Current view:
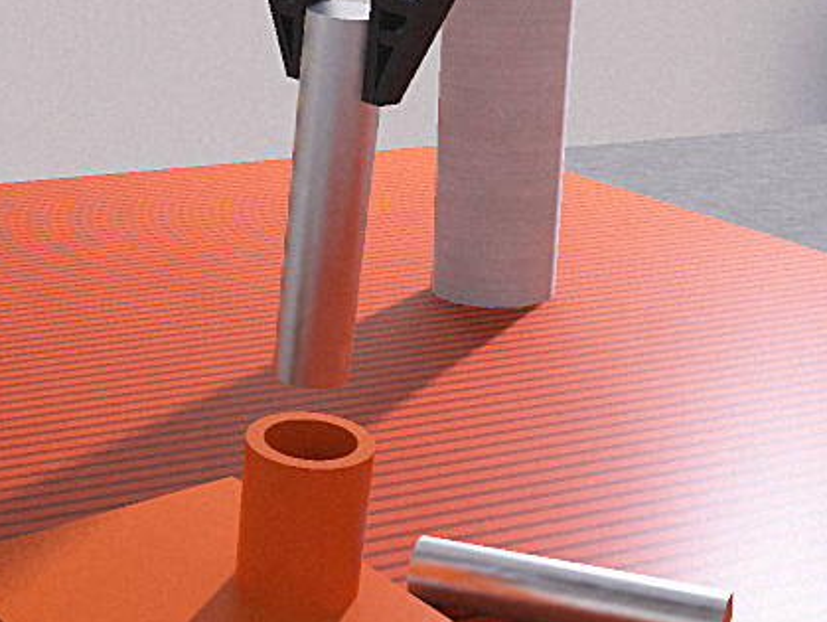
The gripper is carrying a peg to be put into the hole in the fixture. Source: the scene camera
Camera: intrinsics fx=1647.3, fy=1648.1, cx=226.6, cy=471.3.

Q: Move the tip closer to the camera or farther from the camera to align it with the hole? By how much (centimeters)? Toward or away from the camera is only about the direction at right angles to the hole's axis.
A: 0.5 cm closer
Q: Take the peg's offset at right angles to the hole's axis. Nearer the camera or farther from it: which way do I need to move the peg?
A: Nearer the camera.
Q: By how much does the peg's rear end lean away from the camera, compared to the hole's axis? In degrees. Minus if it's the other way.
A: -0.6
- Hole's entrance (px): (310, 439)
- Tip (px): (310, 373)
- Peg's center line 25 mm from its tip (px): (322, 256)
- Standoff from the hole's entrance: 1.3 cm
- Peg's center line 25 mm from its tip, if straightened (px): (321, 255)
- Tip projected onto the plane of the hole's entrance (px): (305, 429)
